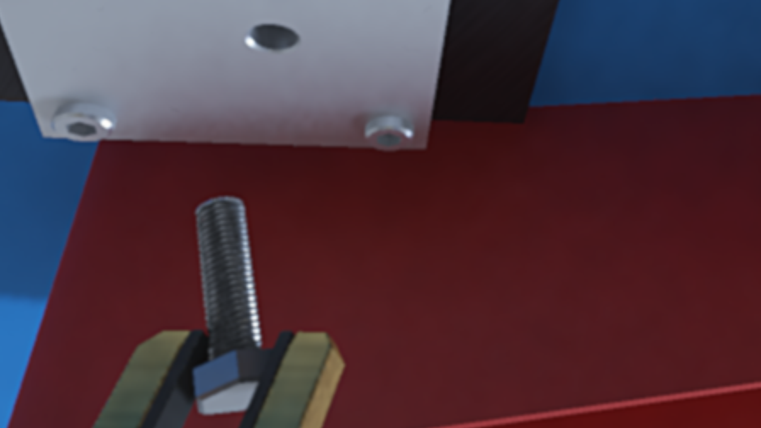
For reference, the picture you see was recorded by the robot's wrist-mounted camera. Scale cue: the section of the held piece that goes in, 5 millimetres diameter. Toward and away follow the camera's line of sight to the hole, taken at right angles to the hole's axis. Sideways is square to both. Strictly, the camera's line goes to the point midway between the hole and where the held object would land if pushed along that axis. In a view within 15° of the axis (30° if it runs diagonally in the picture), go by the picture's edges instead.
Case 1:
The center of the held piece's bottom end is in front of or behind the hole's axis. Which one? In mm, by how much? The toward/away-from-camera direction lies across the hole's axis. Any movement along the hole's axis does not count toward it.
7.5 mm behind

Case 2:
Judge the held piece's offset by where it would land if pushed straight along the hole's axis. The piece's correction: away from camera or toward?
Toward the camera.

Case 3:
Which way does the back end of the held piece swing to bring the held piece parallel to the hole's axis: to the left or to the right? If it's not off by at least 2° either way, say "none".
left

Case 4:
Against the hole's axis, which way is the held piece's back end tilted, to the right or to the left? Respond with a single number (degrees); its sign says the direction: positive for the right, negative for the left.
14
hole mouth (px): (273, 39)
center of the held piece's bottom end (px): (219, 207)

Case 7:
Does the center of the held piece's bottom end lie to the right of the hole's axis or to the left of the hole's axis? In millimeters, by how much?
2.0 mm left

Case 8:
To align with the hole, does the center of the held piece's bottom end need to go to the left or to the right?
right
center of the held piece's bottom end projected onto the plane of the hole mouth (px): (249, 69)
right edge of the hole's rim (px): (297, 42)
